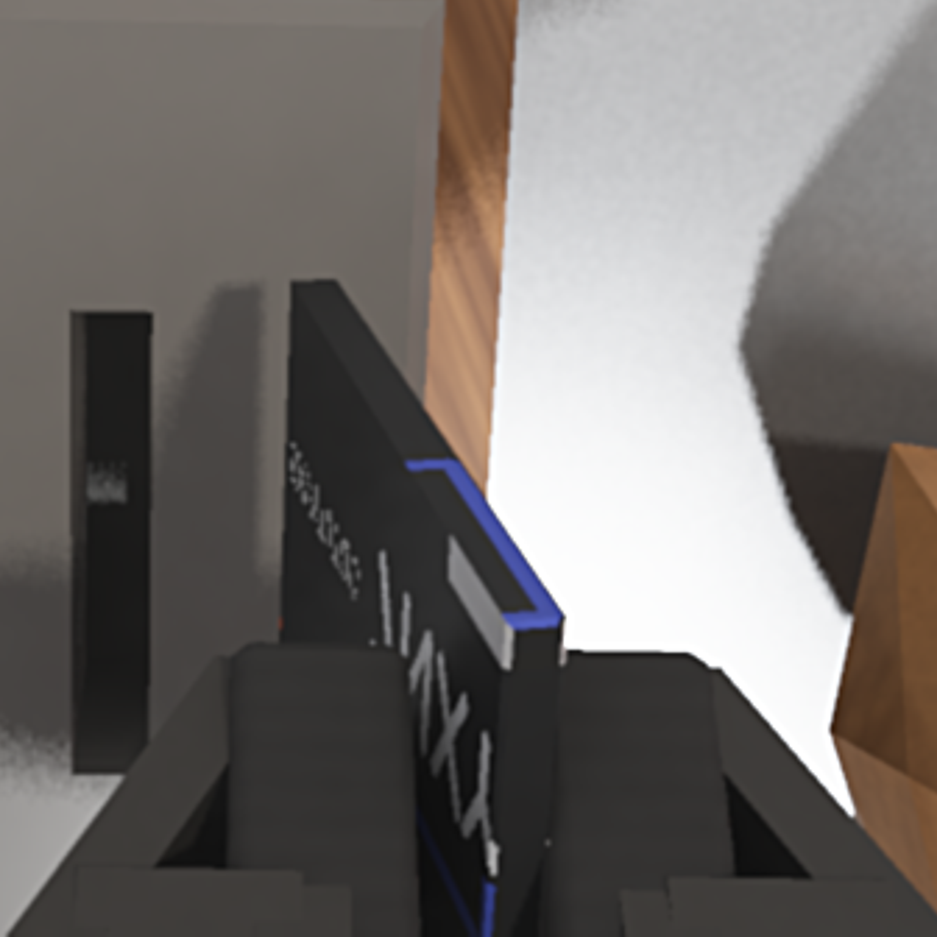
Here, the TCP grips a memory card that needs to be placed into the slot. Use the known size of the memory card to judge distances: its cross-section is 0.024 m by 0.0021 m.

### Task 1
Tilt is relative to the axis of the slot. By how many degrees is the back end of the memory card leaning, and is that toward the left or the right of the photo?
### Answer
11°, toward the right.
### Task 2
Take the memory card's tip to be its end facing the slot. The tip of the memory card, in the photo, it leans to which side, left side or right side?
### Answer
left
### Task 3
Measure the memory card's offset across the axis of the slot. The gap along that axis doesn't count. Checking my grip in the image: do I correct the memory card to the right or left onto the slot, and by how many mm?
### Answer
Left, 9.3 mm
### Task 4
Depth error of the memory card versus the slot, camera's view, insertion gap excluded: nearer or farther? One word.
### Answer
nearer
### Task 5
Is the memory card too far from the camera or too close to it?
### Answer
Too close to the camera, by 5.9 mm.
